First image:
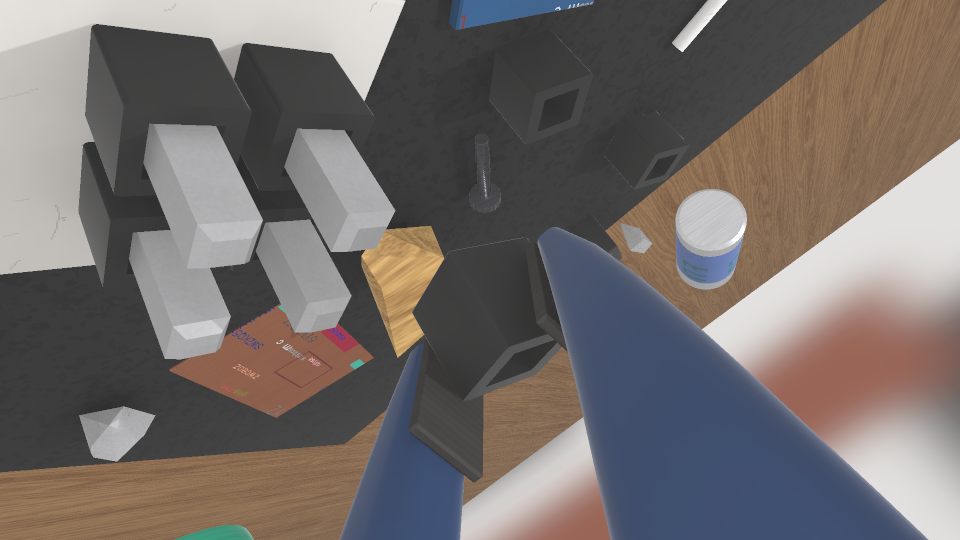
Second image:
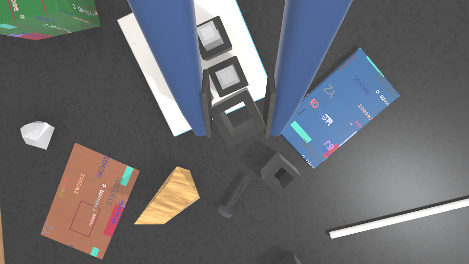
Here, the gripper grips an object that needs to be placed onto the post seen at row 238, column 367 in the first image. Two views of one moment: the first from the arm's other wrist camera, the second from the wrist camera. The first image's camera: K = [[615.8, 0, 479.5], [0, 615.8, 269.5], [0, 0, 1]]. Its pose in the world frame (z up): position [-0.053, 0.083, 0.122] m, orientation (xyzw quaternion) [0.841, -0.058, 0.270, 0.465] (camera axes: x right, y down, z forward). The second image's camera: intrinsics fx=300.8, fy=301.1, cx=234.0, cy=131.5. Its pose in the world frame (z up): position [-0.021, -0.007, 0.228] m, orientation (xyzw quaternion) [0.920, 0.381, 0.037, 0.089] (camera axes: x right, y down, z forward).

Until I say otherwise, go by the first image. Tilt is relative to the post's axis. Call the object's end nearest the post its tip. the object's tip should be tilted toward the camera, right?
no

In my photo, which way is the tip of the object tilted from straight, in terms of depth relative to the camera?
Toward the camera

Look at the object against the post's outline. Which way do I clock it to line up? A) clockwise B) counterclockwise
A

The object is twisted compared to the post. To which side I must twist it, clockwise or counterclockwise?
Clockwise

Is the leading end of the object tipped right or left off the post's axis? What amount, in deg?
1° right

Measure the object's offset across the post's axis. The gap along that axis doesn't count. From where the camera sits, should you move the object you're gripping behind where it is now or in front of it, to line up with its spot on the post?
In front

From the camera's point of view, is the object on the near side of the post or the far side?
The far side.

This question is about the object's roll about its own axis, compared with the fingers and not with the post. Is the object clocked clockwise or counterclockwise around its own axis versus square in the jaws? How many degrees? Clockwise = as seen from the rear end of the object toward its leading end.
28° counterclockwise

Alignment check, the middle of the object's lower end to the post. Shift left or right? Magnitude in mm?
12.9 mm left

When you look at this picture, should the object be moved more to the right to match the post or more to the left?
left
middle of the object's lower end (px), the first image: [468, 274]
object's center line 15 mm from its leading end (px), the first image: [506, 334]
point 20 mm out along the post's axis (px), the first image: [417, 322]
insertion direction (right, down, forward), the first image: [-0.51, -0.75, 0.42]
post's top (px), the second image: [227, 77]
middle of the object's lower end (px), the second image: [238, 112]
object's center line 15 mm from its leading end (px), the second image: [237, 117]
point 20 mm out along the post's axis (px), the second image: [226, 77]
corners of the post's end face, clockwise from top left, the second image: [219, 74], [229, 69], [234, 80], [224, 84]
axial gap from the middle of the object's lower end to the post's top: 10.7 mm
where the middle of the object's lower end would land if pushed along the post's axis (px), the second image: [238, 110]
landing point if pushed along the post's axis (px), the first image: [443, 236]

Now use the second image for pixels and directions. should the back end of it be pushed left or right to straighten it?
right

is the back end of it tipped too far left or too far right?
left
